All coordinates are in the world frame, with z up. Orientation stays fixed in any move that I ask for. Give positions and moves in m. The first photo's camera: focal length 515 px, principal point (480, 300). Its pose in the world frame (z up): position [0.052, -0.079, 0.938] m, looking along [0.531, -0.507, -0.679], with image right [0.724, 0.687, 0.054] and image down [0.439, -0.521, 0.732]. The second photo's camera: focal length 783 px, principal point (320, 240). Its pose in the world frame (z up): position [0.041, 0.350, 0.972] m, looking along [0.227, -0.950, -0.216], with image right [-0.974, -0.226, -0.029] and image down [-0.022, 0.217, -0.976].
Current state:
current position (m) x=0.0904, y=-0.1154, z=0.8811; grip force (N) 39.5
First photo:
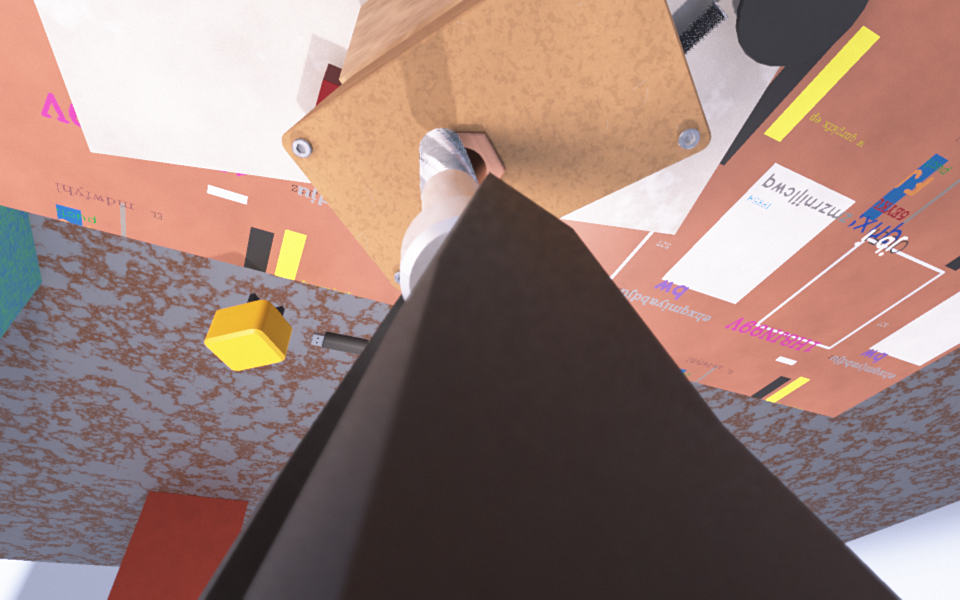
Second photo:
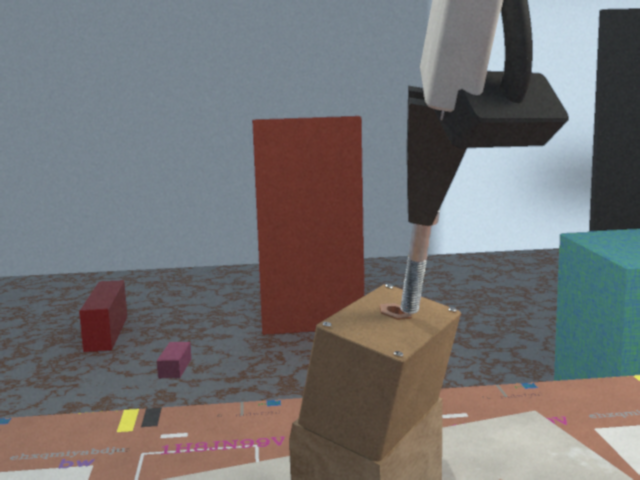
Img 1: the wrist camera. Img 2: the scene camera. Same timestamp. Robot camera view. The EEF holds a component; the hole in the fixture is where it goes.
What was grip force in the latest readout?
39.5 N
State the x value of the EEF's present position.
0.0904 m
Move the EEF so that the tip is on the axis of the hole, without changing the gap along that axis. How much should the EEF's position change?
x=0.0081, y=-0.0011, z=0.0019
